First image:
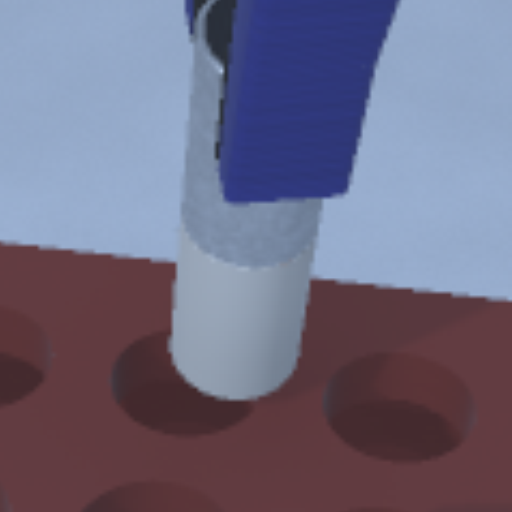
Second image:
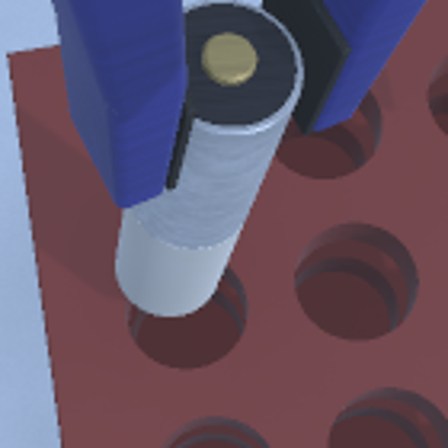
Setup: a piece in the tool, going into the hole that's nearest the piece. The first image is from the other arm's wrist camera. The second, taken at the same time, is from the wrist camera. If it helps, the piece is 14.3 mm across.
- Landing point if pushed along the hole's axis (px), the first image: x=232, y=375
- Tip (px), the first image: x=234, y=349
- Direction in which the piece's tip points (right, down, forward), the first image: [-0.08, 0.58, 0.81]
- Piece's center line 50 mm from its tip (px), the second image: x=227, y=63
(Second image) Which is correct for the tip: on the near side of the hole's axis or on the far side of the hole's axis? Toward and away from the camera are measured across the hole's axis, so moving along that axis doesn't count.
Far side
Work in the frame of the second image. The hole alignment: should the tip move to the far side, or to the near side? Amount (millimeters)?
Near side, 5 mm
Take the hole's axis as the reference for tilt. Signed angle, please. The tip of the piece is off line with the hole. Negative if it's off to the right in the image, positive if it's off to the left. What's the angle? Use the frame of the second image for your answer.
9°
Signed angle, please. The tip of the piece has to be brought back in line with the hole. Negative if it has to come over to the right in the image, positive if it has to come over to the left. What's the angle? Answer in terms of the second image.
-9°
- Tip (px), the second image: x=167, y=268
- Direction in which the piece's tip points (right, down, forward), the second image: [-0.10, 0.30, 0.95]
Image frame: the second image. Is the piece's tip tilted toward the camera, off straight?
Yes.
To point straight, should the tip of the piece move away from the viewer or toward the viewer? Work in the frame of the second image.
away
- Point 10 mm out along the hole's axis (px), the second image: x=184, y=288
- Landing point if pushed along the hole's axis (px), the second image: x=168, y=277
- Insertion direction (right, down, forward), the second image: [0.04, 0.22, 0.97]
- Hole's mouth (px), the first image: x=186, y=380
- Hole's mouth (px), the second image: x=186, y=309
